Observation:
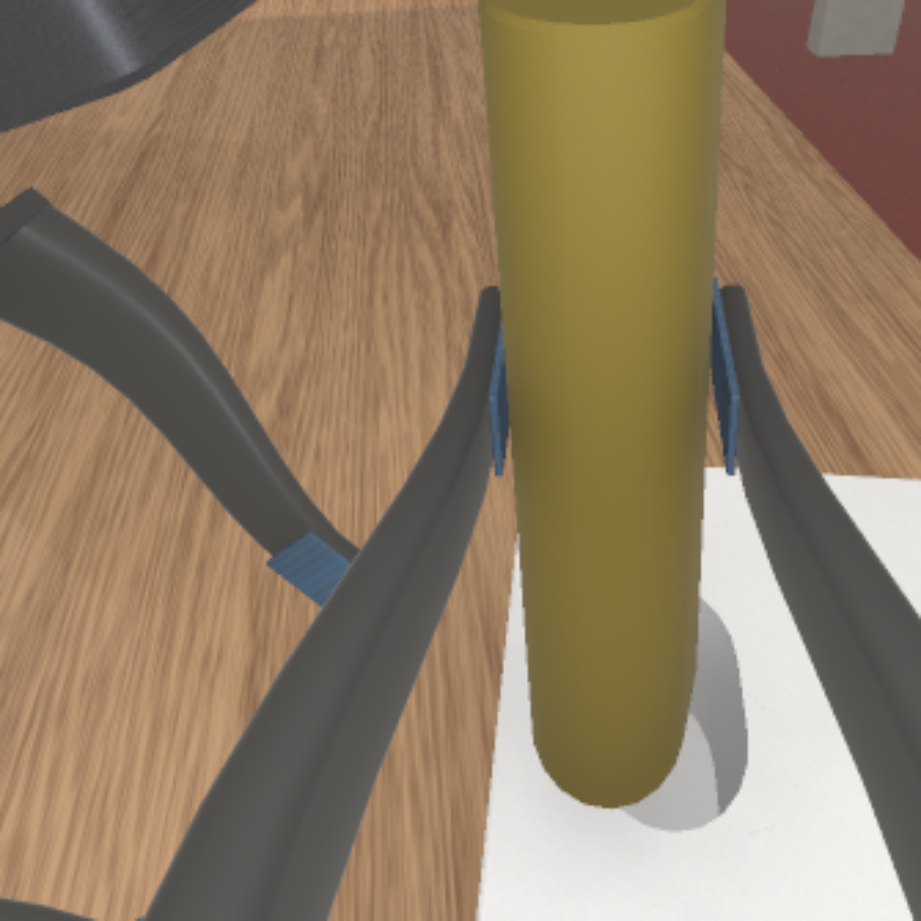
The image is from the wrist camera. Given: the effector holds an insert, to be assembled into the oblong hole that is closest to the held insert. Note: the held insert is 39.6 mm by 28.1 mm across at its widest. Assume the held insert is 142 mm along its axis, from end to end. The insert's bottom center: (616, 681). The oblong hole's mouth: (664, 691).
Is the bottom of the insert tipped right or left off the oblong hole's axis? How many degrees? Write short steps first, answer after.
Bottom at (616, 681)
50 mm back along its center line: (614, 492)
If it were straight, that would be at (641, 495)
The difference has a component of 26.9 px left
At about 6.05 px/mm, that's 26.9 / 6.05 = 4.4 mm
Its top leans asin(4.4 / 50) = 5° that way, so its bottom points right
Answer: 5° right
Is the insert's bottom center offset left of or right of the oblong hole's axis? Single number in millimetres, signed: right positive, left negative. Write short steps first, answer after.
Bottom at (616, 681), oblong hole at (664, 691)
Gap along the axis ≈ 1.4 mm
Pushed straight in, it lands at (616, 686)
Its miss has a component of 48.6 px left
Scale that way ≈ 5.38 px/mm
Offset = 48.6 / 5.38 = 9.0 mm
Answer: -9.0
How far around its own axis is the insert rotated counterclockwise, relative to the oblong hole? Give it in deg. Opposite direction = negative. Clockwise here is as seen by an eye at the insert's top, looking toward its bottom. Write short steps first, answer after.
Across its bottom, its midline runs from (552, 660) to (684, 704)
Matched to the oblong hole, that would run from (548, 681) to (686, 682)
So it's rolled about 17° clockwise
Answer: -17
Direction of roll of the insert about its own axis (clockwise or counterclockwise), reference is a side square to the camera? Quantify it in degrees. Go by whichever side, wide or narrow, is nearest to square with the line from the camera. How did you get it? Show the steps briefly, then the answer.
Across its bottom, its midline runs from (552, 660) to (684, 704)
Square to the camera, that would run from (548, 681) to (686, 682)
So it's rolled about 17° clockwise
Answer: 17° clockwise
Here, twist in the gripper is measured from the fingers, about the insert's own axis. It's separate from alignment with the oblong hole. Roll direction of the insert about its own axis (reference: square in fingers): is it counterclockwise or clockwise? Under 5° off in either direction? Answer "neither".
clockwise
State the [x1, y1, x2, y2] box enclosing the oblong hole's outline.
[585, 582, 747, 829]
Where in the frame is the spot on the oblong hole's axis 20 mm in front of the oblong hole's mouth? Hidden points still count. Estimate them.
(675, 623)
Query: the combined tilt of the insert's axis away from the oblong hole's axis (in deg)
5
